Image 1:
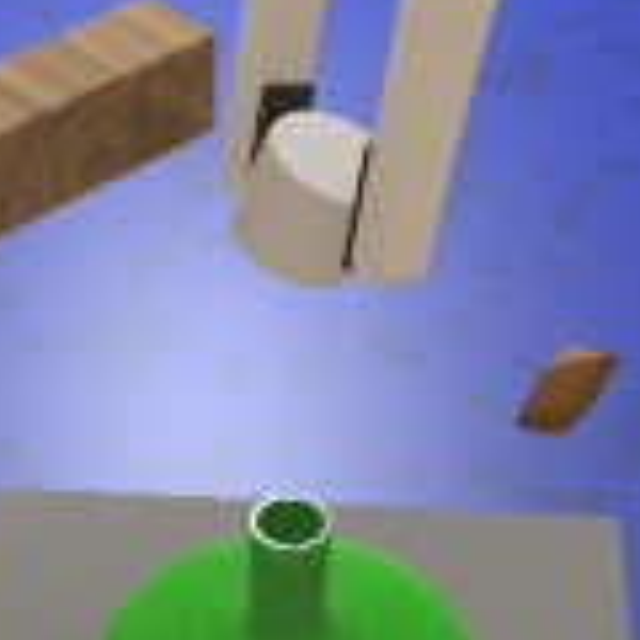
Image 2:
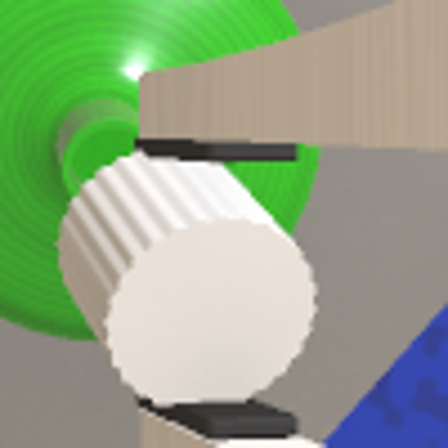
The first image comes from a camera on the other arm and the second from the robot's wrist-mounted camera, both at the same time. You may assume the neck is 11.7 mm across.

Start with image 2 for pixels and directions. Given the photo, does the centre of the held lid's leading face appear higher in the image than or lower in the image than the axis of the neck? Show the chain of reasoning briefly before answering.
Leading end at [154, 238], neck at [112, 170]
Gap along the axis ≈ 47.1 mm
Pushed straight on, it lands at [120, 151]
Its miss has a component of 18.5 px toward the top of the picture
Scale that way ≈ 8.64 px/mm
Offset = 18.5 / 8.64 = 2.1 mm
=> higher
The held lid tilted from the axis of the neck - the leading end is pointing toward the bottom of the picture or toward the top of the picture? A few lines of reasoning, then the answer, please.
Leading end at [154, 238]
10 mm back along its center line: [192, 291]
If it were straight, that would be at [164, 264]
The difference has a component of 28.1 px toward the bottom of the picture
At about 11.93 px/mm, that's 28.1 / 11.93 = 2.4 mm
Its back end leans asin(2.4 / 10) = 14° that way, so its leading end points toward the top of the picture
=> up
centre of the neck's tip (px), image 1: [290, 521]
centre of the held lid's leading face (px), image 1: [294, 240]
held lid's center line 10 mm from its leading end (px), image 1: [322, 182]
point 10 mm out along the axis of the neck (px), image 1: [291, 468]
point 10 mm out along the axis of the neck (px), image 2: [118, 185]
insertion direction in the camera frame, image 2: [0.11, -0.13, 0.99]
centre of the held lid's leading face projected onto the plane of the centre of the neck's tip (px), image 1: [286, 510]
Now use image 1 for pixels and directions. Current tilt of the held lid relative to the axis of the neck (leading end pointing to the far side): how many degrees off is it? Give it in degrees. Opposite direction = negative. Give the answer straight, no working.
3
